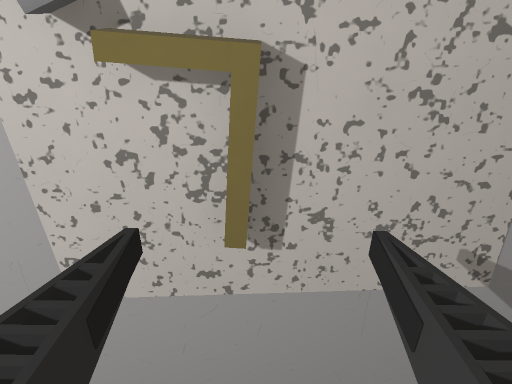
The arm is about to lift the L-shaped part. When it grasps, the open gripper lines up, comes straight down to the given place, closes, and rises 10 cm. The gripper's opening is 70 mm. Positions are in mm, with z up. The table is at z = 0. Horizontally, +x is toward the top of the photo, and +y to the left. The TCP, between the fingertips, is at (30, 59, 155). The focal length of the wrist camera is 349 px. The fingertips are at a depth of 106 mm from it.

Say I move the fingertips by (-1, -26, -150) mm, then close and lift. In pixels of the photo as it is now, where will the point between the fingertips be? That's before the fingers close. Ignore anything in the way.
(294, 114)

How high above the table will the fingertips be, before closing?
5 mm

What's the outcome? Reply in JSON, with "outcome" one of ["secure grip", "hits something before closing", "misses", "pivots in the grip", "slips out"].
{"outcome": "hits something before closing"}

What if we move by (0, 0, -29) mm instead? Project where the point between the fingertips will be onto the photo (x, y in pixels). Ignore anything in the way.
(255, 195)

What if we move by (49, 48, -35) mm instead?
(110, 55)

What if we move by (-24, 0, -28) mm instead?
(256, 250)

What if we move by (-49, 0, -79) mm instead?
(256, 230)
